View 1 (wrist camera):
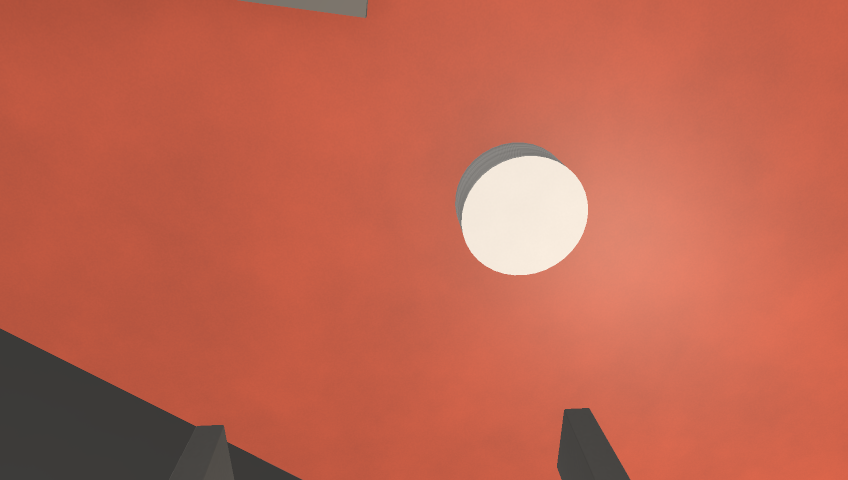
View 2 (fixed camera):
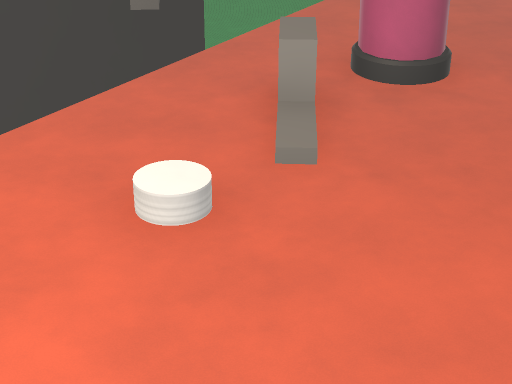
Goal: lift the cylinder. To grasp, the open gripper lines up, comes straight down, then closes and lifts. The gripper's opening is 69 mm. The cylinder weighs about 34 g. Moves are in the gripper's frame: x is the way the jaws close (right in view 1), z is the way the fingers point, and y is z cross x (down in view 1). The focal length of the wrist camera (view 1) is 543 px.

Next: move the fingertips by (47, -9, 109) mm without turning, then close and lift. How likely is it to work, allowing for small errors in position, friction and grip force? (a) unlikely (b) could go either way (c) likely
c

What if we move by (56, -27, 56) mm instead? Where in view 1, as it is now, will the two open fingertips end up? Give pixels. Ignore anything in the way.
(465, 223) and (699, 217)

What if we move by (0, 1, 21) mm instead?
(253, 390) and (534, 378)
